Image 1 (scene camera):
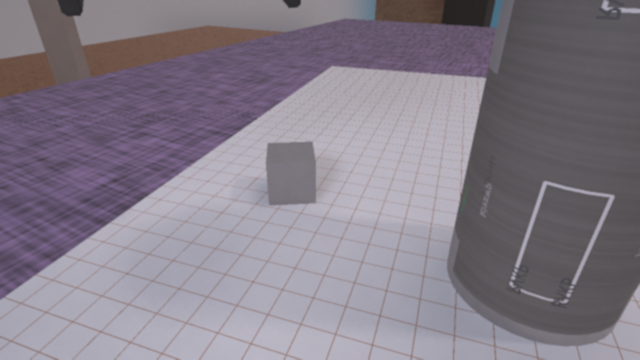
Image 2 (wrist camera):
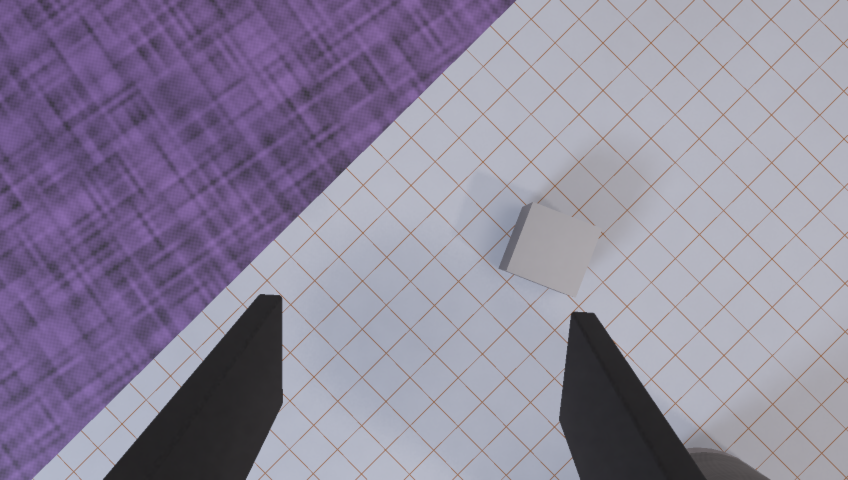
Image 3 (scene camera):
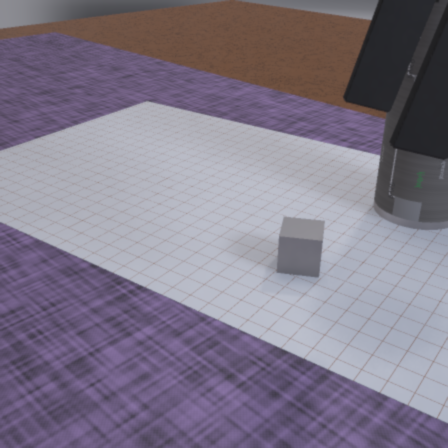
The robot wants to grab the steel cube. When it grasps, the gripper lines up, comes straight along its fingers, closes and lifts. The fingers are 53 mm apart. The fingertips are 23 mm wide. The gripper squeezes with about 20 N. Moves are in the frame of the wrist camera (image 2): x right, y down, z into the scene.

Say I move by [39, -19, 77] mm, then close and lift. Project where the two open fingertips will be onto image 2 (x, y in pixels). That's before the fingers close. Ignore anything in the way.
[464, 244] and [634, 254]

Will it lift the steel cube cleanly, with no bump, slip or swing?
Yes

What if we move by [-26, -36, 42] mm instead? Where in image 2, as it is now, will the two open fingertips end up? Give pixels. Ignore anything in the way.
[218, 178] and [425, 190]

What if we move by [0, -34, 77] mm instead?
[339, 198] and [508, 207]

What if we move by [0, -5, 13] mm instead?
[298, 315] and [549, 329]

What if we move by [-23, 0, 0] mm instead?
[163, 349] and [442, 365]

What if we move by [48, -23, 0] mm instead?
[539, 230] and [820, 245]
